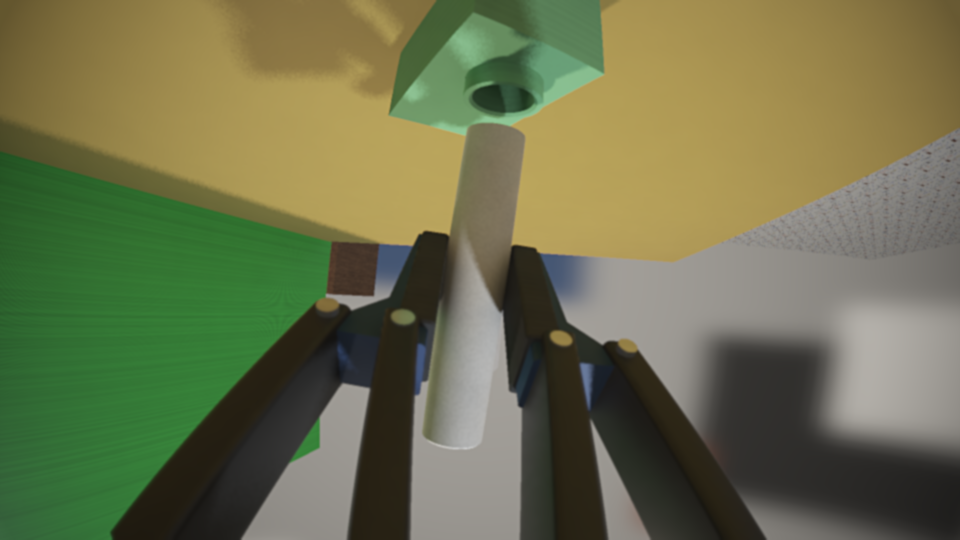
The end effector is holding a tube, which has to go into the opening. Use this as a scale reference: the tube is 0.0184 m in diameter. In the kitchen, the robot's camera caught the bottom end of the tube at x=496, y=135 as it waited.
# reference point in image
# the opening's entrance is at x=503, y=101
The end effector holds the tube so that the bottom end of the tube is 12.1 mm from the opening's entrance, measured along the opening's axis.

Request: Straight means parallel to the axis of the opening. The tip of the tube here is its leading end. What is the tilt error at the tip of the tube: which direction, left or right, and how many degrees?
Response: Right, 3°

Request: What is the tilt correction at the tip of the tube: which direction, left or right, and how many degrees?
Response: Left, 3°
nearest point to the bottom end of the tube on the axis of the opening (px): x=500, y=135
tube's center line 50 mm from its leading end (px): x=472, y=297

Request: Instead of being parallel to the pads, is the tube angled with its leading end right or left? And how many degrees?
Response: 0 degrees

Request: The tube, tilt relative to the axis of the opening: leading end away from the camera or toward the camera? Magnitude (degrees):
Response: toward, 1 degree
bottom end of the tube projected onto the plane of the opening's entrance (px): x=498, y=101
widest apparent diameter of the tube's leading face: 60 px
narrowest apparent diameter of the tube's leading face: 22 px
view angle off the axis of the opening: 61 degrees
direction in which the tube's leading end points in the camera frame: [0.14, -0.99, 0.04]
